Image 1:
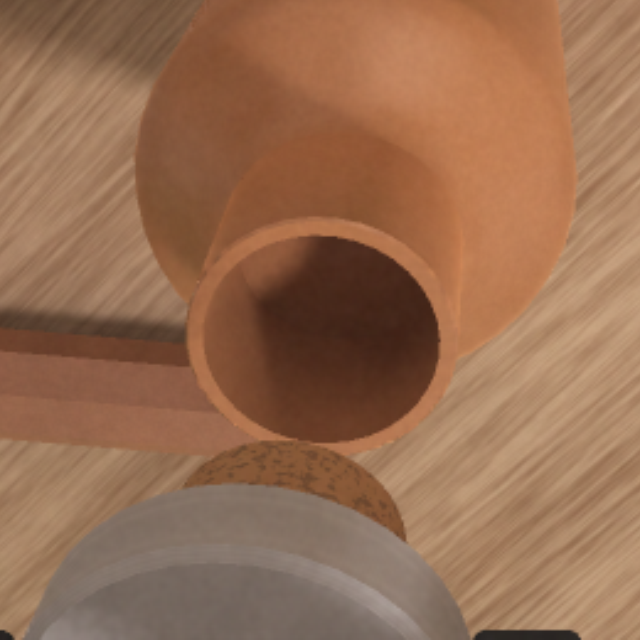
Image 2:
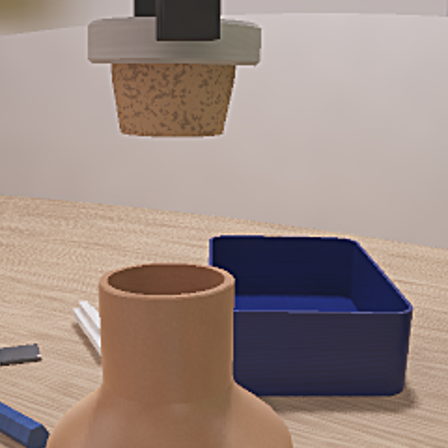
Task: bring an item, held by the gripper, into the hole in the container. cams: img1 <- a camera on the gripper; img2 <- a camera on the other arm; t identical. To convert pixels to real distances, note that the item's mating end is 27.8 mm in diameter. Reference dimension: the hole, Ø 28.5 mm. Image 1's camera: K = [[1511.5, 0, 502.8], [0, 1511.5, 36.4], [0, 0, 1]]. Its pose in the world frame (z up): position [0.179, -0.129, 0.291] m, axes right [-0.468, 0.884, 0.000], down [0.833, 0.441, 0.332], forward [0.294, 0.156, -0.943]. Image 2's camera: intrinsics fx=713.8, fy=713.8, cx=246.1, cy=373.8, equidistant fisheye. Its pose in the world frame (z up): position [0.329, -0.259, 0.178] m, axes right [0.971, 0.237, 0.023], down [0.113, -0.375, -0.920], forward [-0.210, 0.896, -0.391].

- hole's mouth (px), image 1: (321, 342)
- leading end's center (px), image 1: (287, 541)
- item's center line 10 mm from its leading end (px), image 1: (269, 612)
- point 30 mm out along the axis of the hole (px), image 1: (287, 497)
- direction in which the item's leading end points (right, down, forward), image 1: [0.04, -0.35, 0.94]
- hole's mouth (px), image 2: (166, 278)
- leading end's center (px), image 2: (171, 132)
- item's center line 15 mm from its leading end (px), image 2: (173, 67)
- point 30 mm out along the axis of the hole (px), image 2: (165, 153)
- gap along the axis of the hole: 3.5 cm
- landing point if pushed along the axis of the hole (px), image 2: (172, 277)
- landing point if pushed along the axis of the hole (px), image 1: (326, 353)

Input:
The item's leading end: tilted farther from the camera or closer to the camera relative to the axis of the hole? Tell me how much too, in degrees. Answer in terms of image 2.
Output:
2 degrees farther

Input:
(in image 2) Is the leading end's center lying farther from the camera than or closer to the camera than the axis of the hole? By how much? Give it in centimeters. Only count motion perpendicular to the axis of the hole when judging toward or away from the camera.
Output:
0.1 cm farther

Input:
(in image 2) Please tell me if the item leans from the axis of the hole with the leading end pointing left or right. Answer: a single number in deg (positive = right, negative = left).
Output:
-1

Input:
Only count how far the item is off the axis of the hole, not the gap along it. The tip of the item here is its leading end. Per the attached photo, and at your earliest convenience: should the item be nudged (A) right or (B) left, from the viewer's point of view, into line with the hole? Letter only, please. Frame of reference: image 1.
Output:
B
